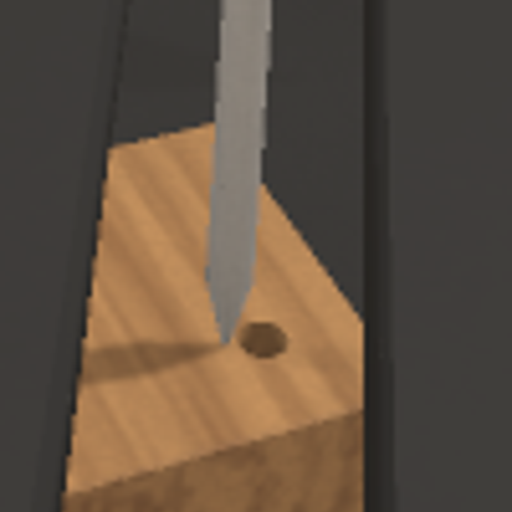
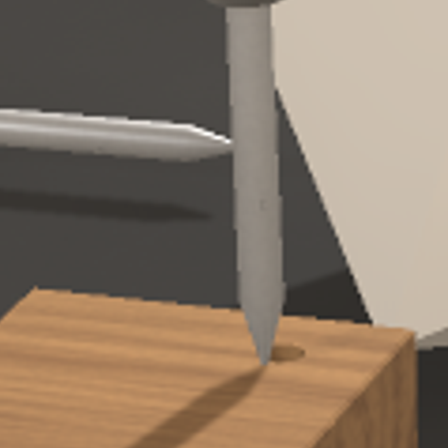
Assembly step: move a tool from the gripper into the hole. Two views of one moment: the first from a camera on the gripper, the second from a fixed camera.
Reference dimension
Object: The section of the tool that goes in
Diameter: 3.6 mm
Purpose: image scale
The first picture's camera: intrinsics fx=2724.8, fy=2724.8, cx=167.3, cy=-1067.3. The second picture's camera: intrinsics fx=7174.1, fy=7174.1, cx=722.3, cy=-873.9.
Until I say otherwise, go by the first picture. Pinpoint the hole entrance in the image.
(262, 339)
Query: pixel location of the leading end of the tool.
(225, 344)
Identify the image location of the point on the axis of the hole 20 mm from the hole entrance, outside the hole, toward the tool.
(278, 99)
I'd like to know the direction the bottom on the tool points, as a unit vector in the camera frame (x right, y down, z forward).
[-0.05, 0.99, 0.16]
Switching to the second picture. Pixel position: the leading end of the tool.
(264, 364)
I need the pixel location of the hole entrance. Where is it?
(281, 353)
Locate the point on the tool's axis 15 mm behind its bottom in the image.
(256, 186)
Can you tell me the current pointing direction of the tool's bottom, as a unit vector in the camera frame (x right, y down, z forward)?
[0.03, 0.98, 0.19]
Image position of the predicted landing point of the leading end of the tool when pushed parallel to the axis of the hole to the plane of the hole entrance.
(264, 366)
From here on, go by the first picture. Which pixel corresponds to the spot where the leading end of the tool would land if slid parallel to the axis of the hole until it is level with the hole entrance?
(225, 345)
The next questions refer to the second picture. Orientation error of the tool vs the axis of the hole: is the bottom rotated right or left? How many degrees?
1 deg right
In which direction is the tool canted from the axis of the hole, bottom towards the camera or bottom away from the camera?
Towards
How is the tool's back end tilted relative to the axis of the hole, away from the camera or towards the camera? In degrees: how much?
2 deg away
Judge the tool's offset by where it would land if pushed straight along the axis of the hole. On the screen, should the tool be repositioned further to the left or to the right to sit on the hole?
It should be repositioned further to the right.
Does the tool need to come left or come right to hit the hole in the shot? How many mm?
Right, 1.4 mm
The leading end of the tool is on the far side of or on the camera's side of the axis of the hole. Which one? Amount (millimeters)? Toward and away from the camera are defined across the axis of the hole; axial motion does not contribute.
2.6 mm to the camera's side
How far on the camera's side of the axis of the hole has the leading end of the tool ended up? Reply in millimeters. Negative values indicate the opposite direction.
+2.6
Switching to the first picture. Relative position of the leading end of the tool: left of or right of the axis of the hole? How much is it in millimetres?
2.7 mm left
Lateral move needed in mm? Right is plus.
2.7 mm
